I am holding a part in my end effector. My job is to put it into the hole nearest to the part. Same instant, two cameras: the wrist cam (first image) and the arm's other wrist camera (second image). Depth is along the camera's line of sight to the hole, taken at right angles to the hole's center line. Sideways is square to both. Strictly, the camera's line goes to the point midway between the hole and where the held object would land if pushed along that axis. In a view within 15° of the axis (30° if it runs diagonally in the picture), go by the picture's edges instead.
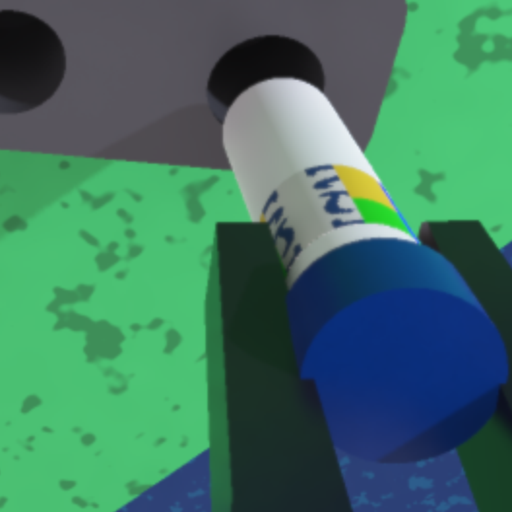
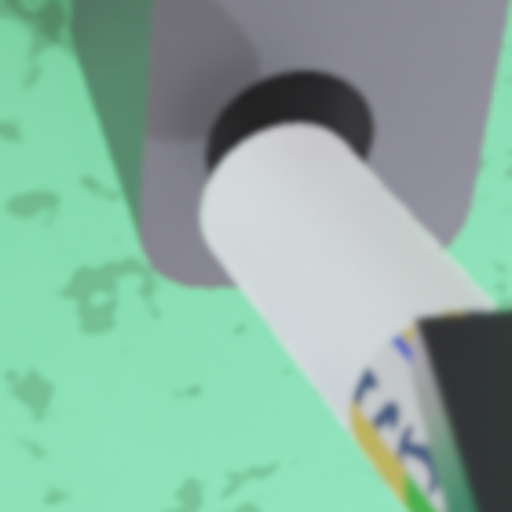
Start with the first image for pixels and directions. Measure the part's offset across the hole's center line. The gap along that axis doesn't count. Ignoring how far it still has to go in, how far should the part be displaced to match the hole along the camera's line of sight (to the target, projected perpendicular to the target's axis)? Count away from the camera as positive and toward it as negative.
-4 mm
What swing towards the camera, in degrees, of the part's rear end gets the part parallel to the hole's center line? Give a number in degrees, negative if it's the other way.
-10
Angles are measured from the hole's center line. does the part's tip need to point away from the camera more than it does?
no
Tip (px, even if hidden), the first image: [278, 129]
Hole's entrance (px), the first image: [265, 87]
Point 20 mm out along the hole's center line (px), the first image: [288, 150]
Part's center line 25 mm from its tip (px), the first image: [309, 191]
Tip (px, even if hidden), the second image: [274, 193]
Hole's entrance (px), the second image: [290, 144]
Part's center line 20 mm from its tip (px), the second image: [357, 292]
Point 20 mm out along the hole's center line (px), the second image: [340, 246]
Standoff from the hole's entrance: 7 mm
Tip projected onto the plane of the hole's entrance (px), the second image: [258, 157]
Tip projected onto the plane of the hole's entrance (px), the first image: [269, 106]
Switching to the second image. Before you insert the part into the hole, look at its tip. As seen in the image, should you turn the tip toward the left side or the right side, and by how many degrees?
The right side, 10 degrees
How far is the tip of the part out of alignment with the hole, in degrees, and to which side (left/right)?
10 degrees, left
